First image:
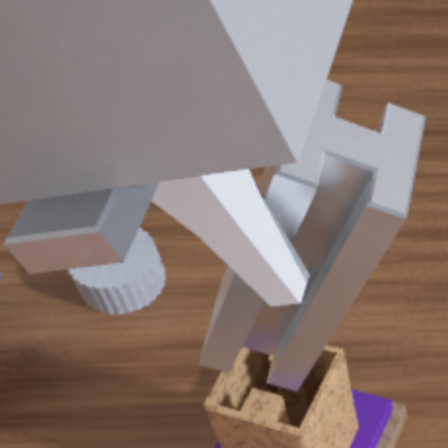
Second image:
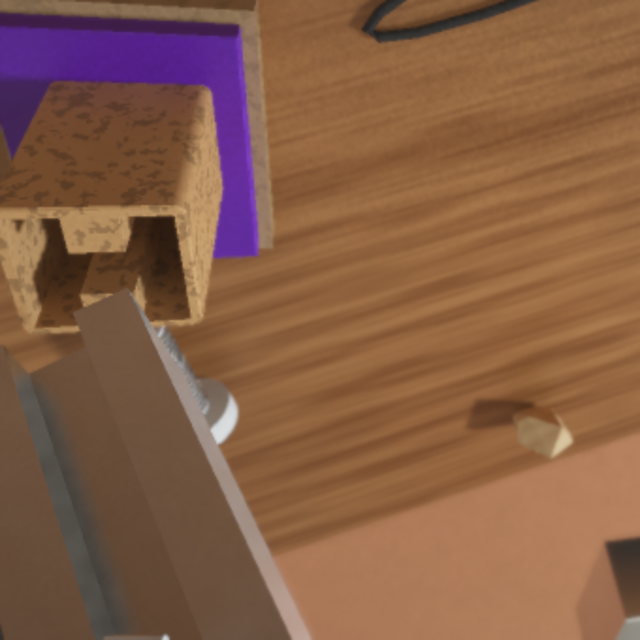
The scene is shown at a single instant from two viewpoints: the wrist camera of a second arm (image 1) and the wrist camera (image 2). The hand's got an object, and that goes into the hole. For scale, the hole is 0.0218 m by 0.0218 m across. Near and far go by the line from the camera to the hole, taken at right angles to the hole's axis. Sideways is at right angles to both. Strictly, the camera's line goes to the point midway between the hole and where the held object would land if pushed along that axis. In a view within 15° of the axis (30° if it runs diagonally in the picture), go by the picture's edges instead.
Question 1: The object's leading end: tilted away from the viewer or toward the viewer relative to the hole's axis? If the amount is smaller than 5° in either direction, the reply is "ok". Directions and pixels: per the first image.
away

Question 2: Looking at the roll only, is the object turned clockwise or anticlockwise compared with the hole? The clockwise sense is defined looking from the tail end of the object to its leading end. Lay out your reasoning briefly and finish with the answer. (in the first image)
Across its leading end, its midline runs from (212, 322) to (303, 348)
Matched to the hole, that would run from (216, 314) to (300, 357)
So it's rolled about 13° anticlockwise
Final answer: anticlockwise

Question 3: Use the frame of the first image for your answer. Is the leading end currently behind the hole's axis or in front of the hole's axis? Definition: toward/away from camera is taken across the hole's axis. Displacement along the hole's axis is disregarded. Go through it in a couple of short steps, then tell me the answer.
The first image: leading end at (258, 335), hole at (275, 377)
The second image: leading end at (74, 371), hole at (102, 273)
Let g be the gap along the axis, d the offset away from the first image's camera, and s the offset to the right in the first image
s ≈ -0.8 mm
In the first image it looks 9.7 mm out along the axis: 0.57 g + 0.82 d = 9.7
In the second image it looks 13.4 mm out along the axis: 0.7 g - 0.39 d - 0.61 s = 13.4
Solving: g = 18.0 mm, d = -0.7 mm
Final answer: in front

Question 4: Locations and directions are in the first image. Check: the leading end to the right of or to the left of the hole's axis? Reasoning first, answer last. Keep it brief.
Leading end at (258, 335), hole at (275, 377)
Gap along the axis ≈ 18.2 mm
Pushed straight in, it lands at (272, 380)
Its miss has a component of 3.4 px to the left
Scale that way ≈ 4.43 px/mm
Offset = 3.4 / 4.43 = 0.8 mm
Final answer: left

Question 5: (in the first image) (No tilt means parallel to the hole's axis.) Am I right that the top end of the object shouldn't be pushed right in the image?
Yes

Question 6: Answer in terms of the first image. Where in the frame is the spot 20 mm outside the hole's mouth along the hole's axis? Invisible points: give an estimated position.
(260, 327)

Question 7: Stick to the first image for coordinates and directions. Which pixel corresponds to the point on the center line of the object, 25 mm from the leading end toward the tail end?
(284, 284)

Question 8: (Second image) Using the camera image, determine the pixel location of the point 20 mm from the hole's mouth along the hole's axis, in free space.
(71, 376)

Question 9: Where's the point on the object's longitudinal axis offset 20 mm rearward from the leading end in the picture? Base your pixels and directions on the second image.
(117, 484)

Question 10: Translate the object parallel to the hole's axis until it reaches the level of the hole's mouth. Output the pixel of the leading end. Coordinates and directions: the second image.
(102, 278)
